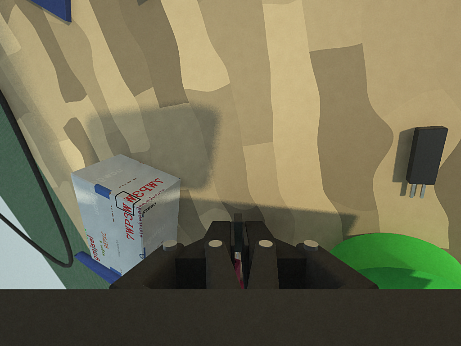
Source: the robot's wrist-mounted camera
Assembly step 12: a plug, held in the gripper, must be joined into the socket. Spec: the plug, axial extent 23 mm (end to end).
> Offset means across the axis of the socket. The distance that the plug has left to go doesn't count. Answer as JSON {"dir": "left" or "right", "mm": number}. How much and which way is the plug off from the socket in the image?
{"dir": "right", "mm": 1}

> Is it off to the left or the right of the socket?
right

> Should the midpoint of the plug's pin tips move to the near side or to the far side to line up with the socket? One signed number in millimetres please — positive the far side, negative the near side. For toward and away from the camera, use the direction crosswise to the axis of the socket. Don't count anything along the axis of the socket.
0

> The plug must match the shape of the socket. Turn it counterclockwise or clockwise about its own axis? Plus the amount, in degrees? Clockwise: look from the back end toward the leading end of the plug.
Can't tell exactly from this view: somewhere between 35 degrees clockwise and 7 degrees counterclockwise. I'd look again from closer, or from another side.

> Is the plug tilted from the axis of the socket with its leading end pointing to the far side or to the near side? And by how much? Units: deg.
0 degrees

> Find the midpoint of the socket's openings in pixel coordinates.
(234, 263)

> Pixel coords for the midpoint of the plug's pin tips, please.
(237, 255)

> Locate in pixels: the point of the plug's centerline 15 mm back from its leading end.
(237, 231)

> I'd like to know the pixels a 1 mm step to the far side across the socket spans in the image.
1.7

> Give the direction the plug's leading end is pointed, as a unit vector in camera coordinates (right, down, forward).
[0.00, 0.90, 0.43]

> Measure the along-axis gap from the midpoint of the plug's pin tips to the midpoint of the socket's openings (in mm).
6 mm

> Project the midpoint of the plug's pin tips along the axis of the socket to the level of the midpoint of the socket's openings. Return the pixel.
(237, 264)

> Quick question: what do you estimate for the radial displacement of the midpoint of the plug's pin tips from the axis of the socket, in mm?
1 mm
